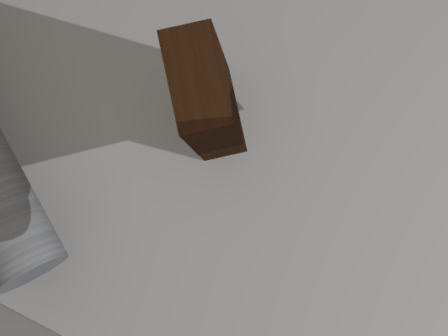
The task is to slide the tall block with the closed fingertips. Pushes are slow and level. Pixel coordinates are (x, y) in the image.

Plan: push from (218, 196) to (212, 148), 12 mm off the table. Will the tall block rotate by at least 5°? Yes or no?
No
